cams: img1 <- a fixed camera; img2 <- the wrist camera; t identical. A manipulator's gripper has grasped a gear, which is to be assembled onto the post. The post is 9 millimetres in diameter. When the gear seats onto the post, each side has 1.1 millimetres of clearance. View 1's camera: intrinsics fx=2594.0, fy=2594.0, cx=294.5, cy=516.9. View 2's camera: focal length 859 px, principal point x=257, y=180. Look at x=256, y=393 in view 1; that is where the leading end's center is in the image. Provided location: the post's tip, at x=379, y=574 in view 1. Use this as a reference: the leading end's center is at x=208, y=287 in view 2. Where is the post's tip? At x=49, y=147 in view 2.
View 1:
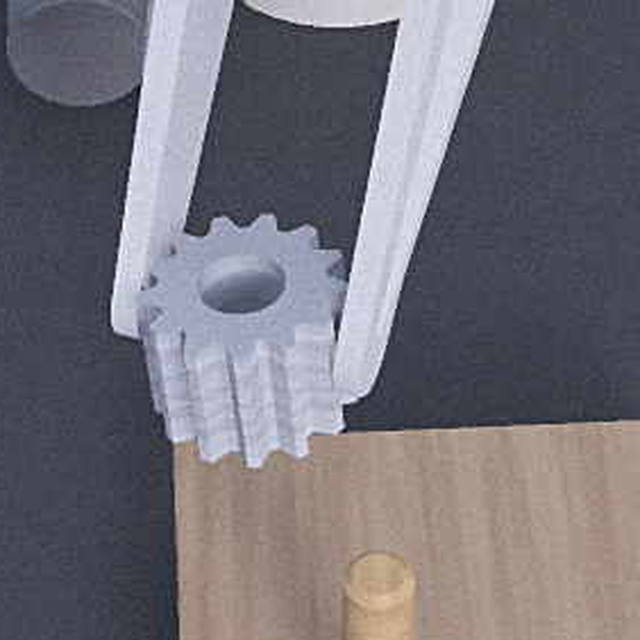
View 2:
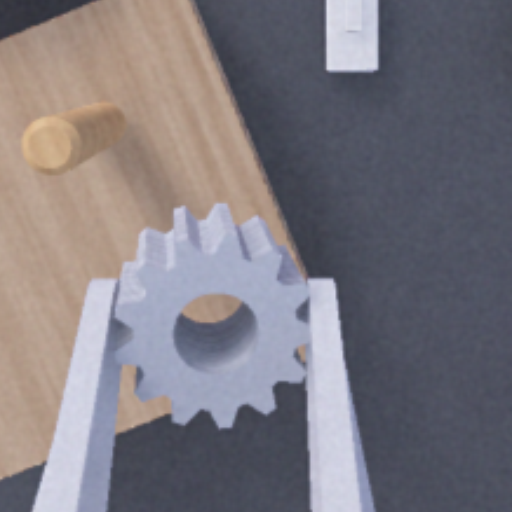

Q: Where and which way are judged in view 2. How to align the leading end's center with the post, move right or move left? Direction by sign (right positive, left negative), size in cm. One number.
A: -2.37
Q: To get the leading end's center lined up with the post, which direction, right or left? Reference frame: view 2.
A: left
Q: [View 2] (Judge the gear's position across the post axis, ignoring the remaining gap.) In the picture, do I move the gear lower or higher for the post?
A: Move it higher in the picture.
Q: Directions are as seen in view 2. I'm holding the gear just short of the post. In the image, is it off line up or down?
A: down
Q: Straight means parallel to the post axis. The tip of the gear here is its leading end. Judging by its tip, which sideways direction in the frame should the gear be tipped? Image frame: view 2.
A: Right
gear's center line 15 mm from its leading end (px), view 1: x=244, y=308
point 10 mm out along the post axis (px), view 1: x=381, y=524
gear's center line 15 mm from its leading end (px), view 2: x=214, y=322
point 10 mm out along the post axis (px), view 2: x=32, y=154
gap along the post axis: 0.17 cm
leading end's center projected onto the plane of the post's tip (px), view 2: x=209, y=284
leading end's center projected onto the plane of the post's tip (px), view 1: x=256, y=402
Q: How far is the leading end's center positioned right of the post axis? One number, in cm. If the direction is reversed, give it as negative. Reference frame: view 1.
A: -1.58
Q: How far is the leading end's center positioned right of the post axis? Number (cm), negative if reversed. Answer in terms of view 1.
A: -1.58
